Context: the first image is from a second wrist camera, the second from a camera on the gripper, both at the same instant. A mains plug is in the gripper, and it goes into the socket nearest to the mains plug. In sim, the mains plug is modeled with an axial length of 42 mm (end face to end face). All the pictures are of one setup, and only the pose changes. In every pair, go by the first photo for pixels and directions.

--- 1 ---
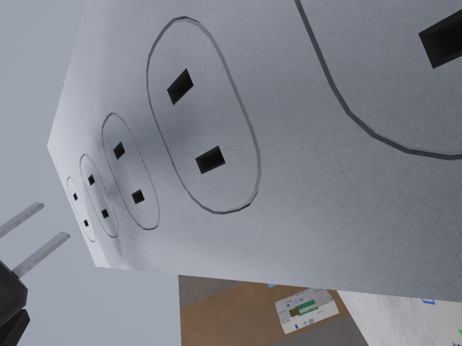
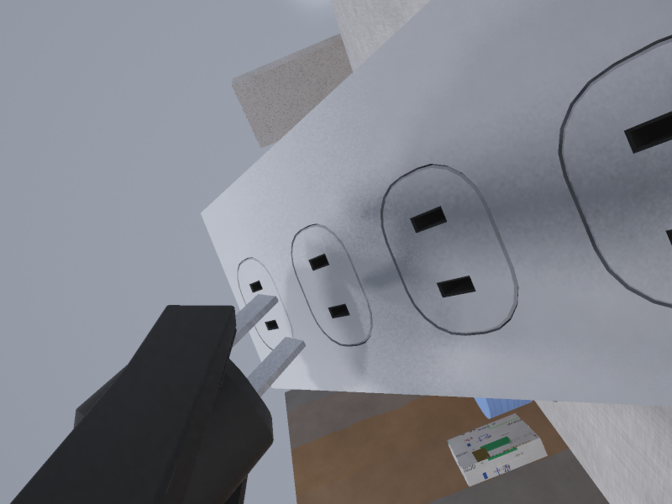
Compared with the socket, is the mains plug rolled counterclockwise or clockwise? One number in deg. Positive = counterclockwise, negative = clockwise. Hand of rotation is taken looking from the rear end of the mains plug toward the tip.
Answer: -16
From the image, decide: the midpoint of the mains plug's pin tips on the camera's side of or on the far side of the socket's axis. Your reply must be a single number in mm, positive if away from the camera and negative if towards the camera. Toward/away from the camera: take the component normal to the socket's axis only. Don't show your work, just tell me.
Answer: -2
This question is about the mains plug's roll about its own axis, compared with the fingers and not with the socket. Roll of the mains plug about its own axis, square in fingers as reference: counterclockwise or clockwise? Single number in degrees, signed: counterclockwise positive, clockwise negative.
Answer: 21
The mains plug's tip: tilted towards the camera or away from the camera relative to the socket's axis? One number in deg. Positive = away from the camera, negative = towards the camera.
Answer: 2
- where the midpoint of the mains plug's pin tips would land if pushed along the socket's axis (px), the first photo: (101, 201)

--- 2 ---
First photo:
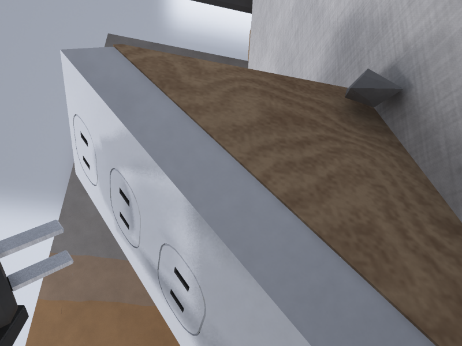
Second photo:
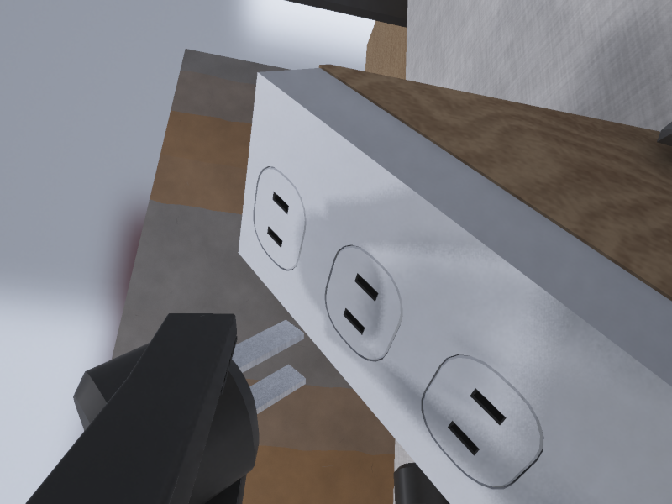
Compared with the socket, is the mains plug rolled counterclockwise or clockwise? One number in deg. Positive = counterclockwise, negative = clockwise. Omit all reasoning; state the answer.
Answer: 17
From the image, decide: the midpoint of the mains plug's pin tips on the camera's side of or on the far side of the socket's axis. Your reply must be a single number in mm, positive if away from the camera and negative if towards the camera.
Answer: -1
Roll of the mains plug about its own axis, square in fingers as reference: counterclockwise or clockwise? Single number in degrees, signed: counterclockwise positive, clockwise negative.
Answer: 0
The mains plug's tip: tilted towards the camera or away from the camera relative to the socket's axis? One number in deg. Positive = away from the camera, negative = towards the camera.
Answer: 1
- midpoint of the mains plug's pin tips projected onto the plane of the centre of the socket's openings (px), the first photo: (127, 217)

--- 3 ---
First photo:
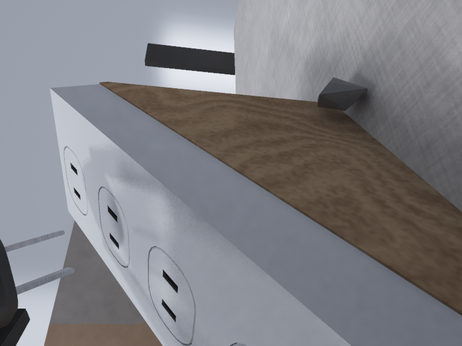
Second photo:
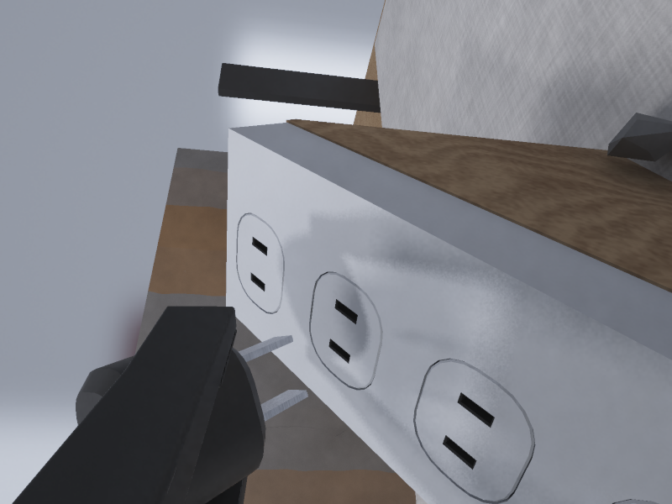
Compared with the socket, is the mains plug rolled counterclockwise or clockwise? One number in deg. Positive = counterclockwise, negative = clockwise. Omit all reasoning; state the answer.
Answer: 37
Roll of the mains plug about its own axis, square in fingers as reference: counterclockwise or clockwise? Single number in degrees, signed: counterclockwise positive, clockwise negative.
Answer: 30
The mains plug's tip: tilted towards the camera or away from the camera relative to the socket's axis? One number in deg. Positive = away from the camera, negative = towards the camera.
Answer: 7
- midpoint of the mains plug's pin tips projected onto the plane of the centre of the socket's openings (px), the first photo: (114, 232)
